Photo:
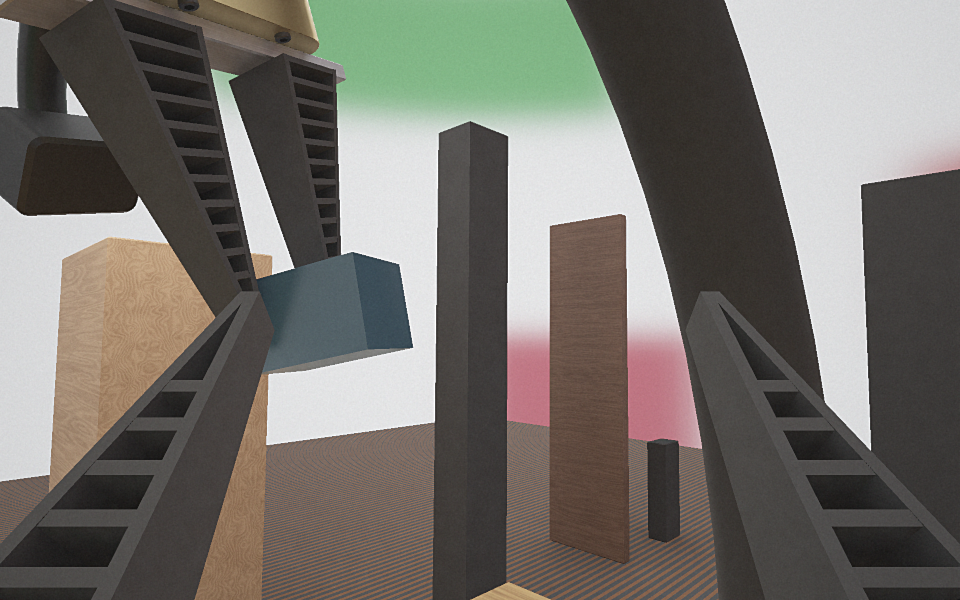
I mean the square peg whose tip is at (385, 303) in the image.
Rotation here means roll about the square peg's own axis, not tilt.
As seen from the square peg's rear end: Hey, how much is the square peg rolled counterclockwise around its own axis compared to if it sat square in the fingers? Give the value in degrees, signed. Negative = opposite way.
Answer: 13
